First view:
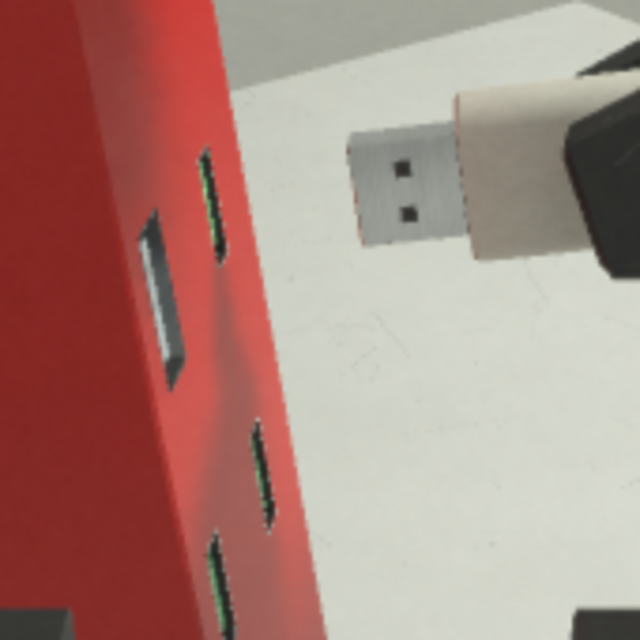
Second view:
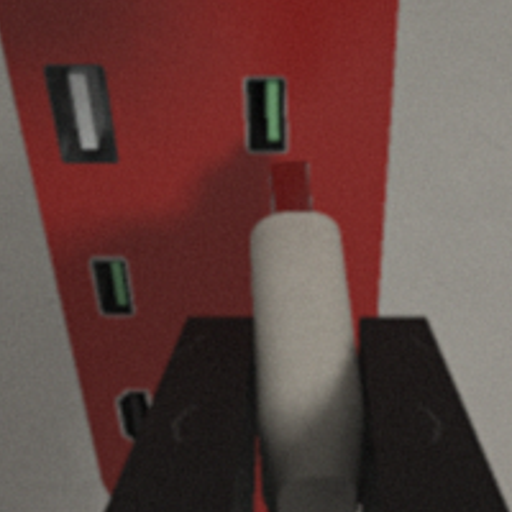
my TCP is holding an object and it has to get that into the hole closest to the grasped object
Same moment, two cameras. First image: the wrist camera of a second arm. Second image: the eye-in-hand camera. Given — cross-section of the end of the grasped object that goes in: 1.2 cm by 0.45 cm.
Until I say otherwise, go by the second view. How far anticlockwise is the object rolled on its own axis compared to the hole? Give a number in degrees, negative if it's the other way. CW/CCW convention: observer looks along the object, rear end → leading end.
0
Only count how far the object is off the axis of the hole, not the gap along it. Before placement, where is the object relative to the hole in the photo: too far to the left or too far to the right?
It's too far to the right.
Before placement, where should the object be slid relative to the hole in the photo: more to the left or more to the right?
It should be slid more to the left.
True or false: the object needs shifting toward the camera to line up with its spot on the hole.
True
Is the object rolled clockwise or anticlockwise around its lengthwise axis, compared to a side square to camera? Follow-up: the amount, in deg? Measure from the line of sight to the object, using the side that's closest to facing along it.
clockwise, 3°
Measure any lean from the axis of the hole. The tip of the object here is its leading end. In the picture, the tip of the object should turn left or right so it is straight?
right
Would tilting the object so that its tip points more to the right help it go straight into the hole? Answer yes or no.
yes
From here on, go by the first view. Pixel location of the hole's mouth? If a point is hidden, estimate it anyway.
(212, 206)
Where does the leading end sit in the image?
(355, 190)
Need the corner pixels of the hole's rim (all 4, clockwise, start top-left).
(207, 145), (226, 250), (218, 268), (198, 161)
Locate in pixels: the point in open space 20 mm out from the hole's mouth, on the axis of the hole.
(392, 190)
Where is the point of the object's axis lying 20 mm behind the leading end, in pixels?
(537, 169)
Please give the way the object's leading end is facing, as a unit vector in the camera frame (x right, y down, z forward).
[-0.99, 0.11, 0.12]
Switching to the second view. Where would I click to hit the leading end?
(289, 197)
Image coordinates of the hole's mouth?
(266, 116)
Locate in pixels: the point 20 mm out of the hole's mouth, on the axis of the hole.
(260, 218)
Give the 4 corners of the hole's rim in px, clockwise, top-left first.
(245, 78), (284, 78), (285, 151), (249, 151)
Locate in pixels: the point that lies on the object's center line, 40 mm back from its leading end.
(314, 495)
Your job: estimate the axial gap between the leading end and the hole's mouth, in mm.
15.3 mm
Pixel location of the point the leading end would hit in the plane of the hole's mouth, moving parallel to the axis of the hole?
(290, 121)
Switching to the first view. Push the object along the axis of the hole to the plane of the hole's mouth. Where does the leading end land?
(220, 202)
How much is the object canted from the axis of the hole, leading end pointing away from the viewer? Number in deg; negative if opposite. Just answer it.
-4
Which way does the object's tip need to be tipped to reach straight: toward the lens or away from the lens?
Away from the lens, by 4°.
